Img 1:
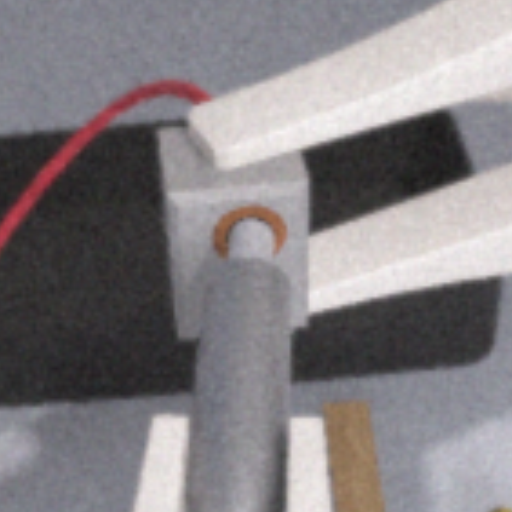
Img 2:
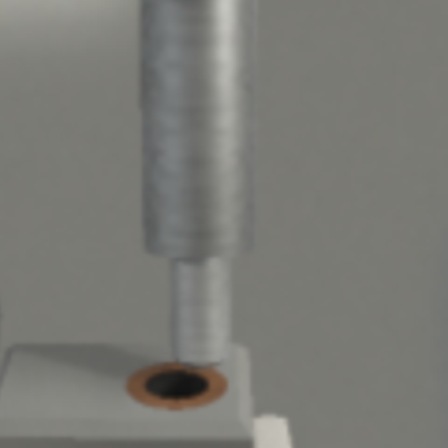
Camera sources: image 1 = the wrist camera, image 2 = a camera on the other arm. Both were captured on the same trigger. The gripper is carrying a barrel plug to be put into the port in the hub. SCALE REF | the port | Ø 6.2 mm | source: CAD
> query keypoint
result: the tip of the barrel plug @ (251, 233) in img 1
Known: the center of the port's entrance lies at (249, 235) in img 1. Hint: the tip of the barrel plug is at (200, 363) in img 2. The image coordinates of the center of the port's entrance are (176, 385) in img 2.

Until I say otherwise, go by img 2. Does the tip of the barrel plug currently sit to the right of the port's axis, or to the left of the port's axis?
right

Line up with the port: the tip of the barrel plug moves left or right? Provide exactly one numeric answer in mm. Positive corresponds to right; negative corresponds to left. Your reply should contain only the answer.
-2.2

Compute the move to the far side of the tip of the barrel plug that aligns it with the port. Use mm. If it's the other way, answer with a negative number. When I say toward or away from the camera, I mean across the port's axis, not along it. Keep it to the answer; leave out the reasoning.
+0.1

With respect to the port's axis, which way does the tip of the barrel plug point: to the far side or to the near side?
near side

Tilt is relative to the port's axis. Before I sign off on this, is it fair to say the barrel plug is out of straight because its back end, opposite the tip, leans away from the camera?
Yes

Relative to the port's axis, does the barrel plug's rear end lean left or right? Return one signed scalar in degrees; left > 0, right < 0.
-0.1
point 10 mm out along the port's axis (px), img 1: (260, 286)
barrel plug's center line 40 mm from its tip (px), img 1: (237, 478)
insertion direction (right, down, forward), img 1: [-0.16, -0.58, 0.80]
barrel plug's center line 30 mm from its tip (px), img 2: (197, 38)
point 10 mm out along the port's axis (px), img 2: (175, 287)
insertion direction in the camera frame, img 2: [0.01, 0.95, 0.30]
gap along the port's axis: 2.4 mm
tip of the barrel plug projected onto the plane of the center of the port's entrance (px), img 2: (200, 385)
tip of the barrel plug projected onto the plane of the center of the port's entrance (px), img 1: (249, 221)

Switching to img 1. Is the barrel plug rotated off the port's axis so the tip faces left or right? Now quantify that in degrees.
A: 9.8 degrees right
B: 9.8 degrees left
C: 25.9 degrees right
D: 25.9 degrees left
A
